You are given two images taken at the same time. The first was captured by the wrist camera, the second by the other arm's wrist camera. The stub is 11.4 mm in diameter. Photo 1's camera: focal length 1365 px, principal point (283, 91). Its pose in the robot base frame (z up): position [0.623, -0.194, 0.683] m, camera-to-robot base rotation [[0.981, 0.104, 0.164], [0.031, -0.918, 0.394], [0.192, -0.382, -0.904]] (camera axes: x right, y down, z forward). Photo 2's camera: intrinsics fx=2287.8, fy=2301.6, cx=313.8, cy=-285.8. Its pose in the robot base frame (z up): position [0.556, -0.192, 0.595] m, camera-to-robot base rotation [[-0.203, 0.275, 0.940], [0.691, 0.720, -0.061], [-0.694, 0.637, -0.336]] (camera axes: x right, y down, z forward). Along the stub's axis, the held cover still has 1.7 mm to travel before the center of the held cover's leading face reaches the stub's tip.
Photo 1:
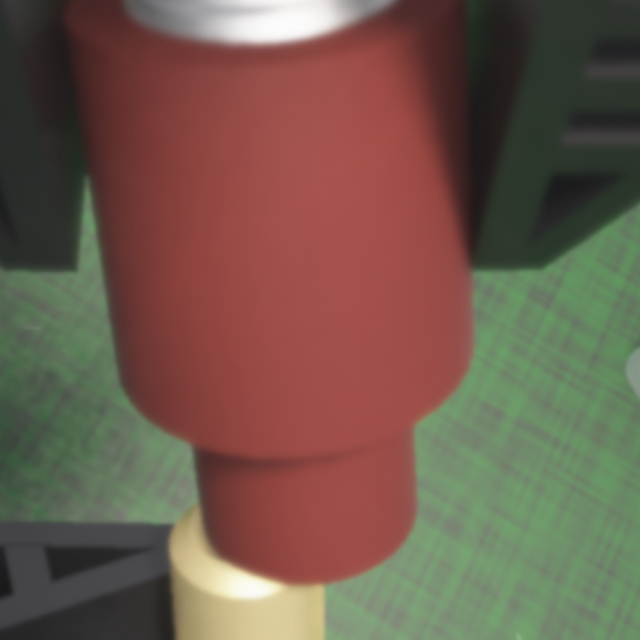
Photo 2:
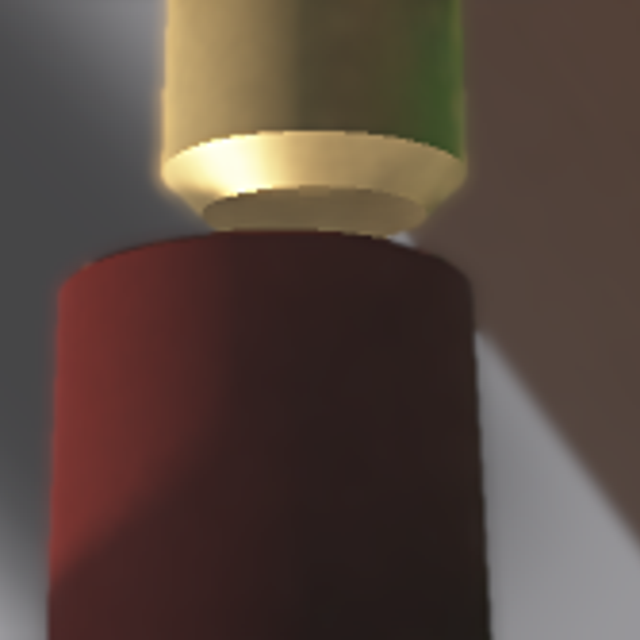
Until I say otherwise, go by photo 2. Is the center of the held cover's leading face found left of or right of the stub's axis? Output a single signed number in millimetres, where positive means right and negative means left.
-1.8
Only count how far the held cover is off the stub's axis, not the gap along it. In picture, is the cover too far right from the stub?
No
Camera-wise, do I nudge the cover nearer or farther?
nearer
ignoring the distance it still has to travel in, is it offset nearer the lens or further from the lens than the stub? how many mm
further from the lens, 4.4 mm
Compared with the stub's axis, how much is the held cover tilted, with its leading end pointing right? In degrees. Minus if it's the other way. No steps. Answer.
-1
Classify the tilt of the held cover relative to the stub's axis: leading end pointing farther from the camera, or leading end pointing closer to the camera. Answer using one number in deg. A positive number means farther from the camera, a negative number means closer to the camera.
3
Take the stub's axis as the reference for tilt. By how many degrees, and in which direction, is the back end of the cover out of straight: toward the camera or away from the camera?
3°, toward the camera
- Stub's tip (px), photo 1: (245, 523)
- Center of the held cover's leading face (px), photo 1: (309, 508)
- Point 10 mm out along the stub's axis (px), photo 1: (241, 414)
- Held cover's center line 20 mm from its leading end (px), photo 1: (289, 277)
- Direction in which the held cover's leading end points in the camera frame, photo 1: [0.08, 0.91, 0.41]
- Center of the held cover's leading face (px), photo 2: (266, 290)
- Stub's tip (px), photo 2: (314, 216)
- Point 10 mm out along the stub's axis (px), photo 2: (314, 501)
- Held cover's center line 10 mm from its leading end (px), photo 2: (269, 566)
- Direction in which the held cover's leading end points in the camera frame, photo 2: [-0.02, -0.87, 0.50]
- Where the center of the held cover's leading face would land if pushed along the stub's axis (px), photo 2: (266, 246)
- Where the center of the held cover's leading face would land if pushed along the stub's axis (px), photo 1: (309, 526)
